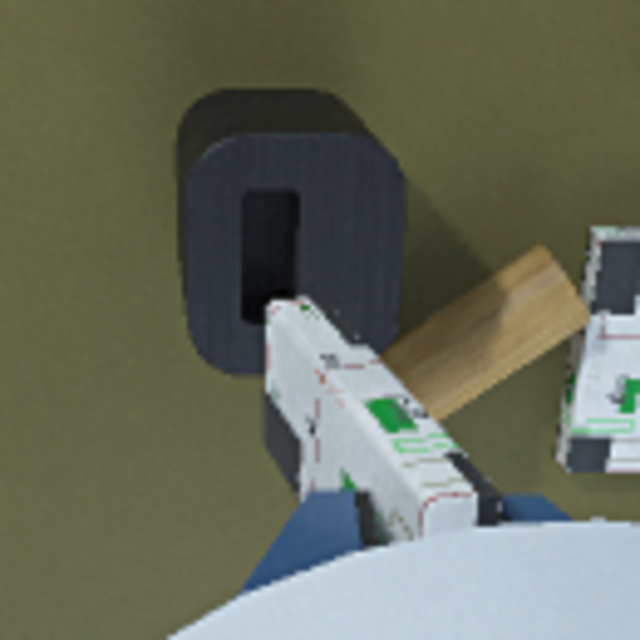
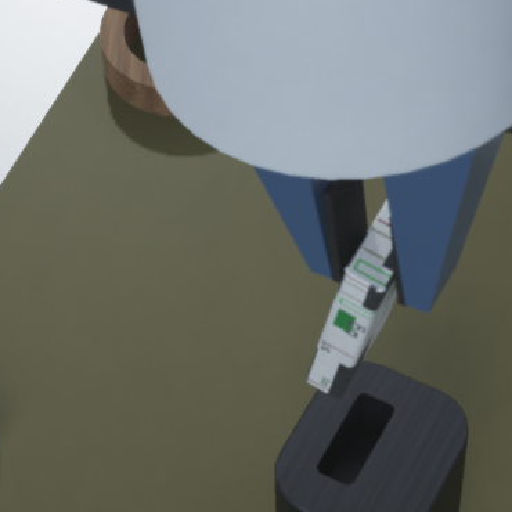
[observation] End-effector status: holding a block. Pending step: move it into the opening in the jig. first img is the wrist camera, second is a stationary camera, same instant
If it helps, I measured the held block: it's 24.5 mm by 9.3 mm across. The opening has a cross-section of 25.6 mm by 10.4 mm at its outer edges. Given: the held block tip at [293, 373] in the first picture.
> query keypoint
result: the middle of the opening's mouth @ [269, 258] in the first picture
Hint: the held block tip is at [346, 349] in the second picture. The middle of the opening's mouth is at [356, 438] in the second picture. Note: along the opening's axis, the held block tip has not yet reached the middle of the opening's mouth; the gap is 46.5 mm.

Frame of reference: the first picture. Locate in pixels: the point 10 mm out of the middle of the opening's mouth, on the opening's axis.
[275, 274]

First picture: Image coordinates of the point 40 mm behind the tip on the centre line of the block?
[394, 508]

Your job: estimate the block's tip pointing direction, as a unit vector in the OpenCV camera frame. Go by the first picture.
[-0.31, -0.47, 0.83]

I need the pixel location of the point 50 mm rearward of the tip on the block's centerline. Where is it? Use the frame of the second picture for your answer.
[383, 254]

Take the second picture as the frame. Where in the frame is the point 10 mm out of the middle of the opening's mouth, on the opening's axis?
[356, 418]

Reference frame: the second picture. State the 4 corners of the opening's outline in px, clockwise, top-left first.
[360, 390], [397, 407], [351, 487], [313, 470]

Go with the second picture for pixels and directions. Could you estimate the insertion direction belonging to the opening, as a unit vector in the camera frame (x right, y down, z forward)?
[0.00, 0.62, 0.78]

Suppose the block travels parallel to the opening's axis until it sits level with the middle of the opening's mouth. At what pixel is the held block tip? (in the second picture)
[344, 448]

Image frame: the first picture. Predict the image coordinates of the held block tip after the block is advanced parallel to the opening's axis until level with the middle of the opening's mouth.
[262, 278]

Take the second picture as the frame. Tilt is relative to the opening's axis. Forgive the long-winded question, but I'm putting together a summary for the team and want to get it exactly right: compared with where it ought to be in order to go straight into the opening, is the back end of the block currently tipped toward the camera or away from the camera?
Toward

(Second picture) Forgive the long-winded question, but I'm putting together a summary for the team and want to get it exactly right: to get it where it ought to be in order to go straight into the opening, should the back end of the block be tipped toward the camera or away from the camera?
Away

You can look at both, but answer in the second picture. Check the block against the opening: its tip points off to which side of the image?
Left

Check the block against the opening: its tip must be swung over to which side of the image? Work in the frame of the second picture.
Right

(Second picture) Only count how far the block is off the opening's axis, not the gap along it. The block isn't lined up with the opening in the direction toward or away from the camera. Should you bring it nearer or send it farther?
Farther

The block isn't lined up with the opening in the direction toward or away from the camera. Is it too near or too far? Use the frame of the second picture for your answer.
Too near

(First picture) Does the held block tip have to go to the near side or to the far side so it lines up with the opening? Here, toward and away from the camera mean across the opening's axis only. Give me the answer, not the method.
near side
